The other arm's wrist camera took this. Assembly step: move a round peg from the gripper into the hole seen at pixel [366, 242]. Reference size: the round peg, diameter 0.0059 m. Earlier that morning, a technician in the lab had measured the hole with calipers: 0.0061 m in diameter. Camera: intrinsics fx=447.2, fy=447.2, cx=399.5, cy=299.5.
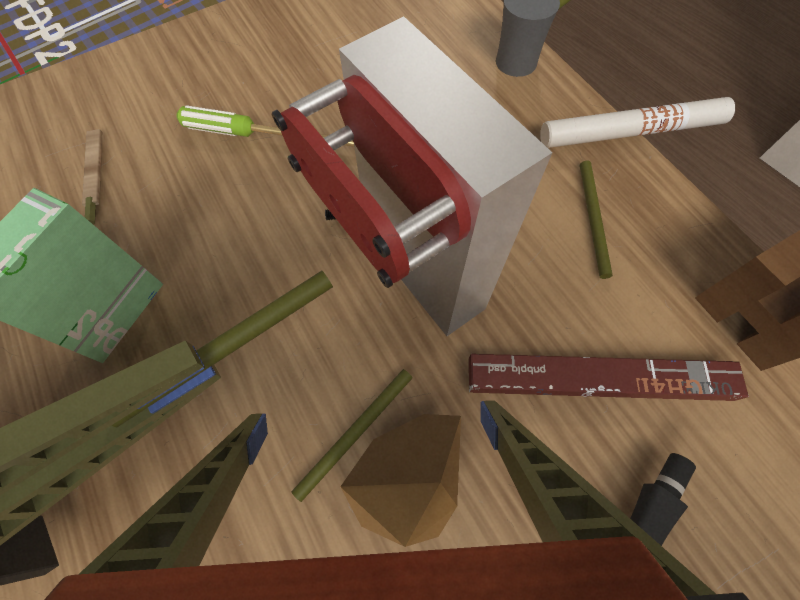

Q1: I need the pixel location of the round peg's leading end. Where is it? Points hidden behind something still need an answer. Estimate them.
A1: [327, 278]
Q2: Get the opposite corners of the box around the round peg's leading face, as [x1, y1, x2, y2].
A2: [321, 270, 333, 287]
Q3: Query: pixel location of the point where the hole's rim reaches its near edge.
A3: [368, 241]
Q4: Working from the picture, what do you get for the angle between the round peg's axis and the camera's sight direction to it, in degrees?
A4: 85.1°
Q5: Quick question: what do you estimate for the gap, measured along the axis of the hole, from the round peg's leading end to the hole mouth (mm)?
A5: 14.2 mm
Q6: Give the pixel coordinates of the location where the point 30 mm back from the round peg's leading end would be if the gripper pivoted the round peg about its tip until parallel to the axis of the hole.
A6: [236, 336]
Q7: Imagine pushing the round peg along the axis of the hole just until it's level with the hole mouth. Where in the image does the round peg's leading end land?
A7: [367, 253]
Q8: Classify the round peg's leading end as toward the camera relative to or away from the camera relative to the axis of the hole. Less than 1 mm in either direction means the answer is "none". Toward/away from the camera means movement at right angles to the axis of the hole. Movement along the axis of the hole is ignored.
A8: away
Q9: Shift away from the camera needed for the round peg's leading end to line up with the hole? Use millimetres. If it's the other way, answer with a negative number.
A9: -6.6
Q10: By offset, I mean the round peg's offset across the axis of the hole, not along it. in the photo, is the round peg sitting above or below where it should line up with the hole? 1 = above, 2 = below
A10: 2
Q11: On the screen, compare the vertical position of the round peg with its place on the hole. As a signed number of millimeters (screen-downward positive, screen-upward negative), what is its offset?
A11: +2.8 mm
